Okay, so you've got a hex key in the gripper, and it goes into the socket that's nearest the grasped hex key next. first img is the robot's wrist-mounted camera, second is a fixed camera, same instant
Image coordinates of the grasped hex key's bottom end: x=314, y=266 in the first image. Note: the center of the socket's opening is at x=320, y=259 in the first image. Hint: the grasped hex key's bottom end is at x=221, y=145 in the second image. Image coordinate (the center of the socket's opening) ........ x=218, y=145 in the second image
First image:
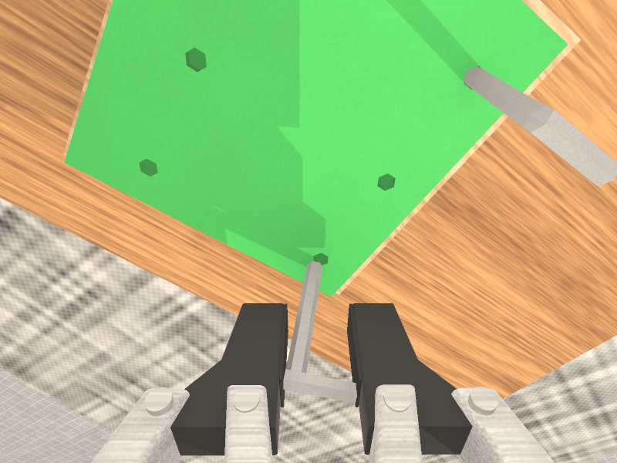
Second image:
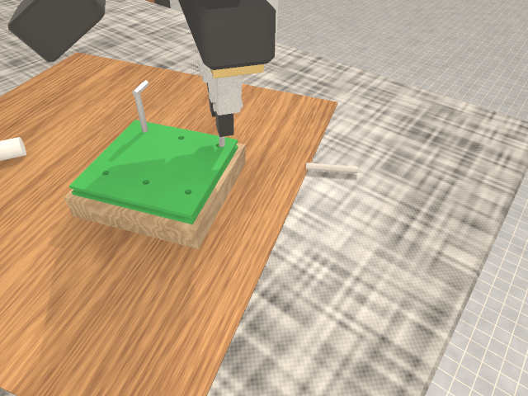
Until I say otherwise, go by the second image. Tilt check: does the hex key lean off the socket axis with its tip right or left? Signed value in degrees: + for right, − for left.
-2
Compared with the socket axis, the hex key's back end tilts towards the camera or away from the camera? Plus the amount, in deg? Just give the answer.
towards, 5°
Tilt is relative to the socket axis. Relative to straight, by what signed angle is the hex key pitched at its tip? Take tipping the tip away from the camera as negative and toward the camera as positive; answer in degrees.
-5°
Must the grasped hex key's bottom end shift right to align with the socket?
no
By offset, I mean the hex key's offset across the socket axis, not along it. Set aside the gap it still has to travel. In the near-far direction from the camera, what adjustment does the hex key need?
Move it farther from the camera.
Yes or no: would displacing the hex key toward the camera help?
No
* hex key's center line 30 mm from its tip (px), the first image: x=298, y=355
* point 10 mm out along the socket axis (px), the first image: x=320, y=283
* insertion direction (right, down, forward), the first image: [0.02, -0.56, 0.83]
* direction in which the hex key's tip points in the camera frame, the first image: [0.12, -0.58, 0.81]
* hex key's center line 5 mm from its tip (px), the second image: x=221, y=139
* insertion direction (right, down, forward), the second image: [-0.01, 0.74, 0.68]
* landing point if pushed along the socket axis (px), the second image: x=221, y=146
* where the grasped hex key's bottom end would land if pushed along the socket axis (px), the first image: x=314, y=264
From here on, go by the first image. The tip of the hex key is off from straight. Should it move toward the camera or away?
away
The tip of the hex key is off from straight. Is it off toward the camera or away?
toward
